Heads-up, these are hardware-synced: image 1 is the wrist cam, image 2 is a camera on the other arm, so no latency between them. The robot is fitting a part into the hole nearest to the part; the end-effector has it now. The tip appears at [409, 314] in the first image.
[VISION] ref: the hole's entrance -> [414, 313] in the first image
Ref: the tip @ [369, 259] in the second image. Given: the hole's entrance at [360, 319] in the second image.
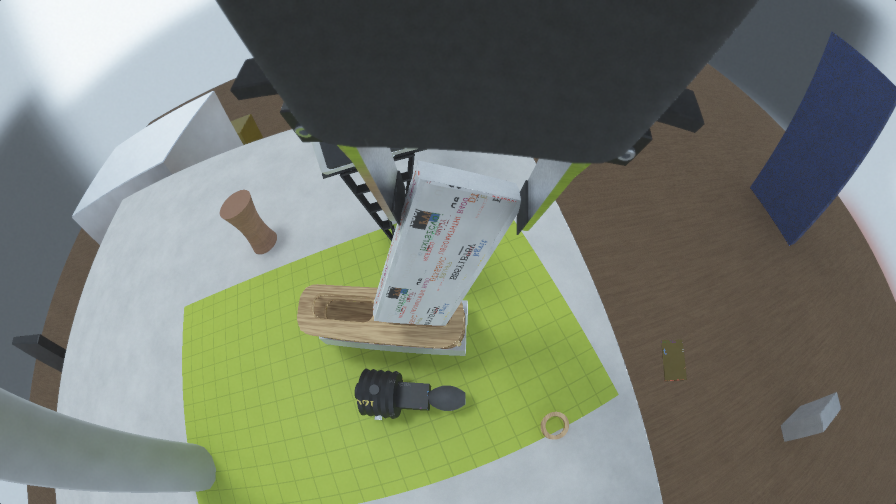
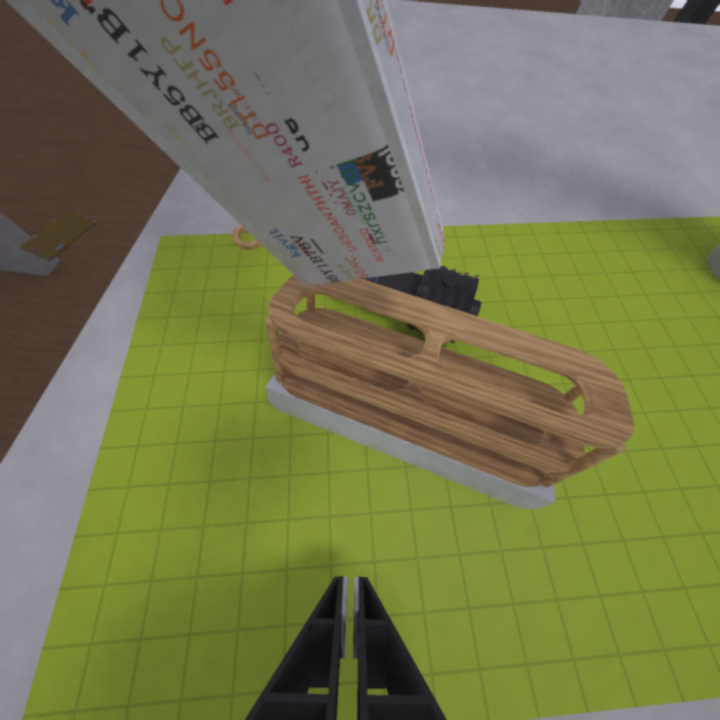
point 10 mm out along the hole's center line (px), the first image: [412, 311]
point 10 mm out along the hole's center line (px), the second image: [362, 302]
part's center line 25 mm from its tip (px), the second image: [338, 210]
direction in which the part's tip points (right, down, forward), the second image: [0.42, 0.33, 0.85]
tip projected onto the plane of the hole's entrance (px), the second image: [361, 311]
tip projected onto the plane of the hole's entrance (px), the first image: [415, 318]

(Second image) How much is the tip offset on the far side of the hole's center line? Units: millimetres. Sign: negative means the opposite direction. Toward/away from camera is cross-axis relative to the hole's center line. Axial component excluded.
5.0

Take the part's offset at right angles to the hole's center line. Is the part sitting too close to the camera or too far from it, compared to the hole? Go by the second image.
Too far

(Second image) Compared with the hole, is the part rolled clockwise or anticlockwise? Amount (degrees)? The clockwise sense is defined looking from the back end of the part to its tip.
anticlockwise, 8°

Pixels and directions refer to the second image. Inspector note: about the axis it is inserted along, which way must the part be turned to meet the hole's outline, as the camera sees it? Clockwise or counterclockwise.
clockwise

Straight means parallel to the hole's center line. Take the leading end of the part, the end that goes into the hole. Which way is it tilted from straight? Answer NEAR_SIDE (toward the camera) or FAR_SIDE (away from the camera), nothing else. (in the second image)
FAR_SIDE

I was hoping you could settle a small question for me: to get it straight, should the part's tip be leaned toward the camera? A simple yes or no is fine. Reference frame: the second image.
Yes

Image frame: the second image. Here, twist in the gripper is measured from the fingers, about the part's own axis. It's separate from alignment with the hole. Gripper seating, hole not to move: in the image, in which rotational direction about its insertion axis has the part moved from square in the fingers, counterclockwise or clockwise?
Counterclockwise

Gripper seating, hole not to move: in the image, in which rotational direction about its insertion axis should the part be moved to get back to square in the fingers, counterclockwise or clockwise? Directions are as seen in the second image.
Clockwise

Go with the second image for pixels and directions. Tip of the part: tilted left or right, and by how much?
Right by 29°

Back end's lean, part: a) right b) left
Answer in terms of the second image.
b

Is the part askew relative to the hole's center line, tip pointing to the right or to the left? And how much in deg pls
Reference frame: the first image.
left, 24°

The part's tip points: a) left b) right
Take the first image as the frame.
a
